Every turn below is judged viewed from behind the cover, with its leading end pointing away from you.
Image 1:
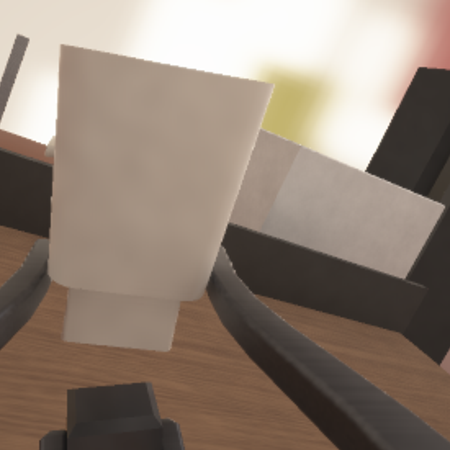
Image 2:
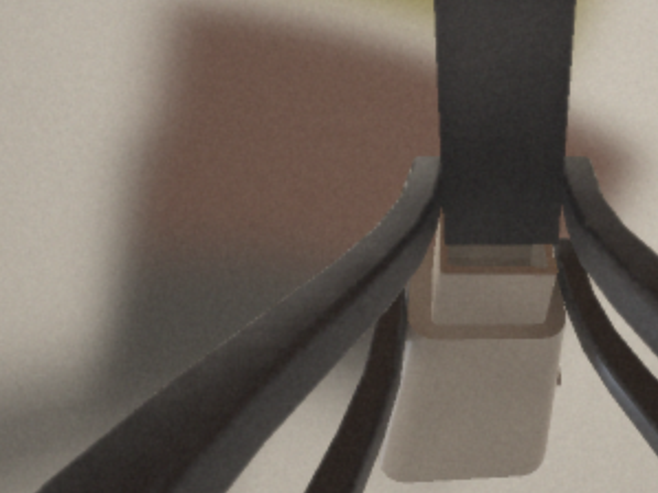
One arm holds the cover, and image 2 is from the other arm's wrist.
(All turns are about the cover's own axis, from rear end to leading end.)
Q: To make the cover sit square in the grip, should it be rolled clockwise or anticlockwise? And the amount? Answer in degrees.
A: 4° clockwise
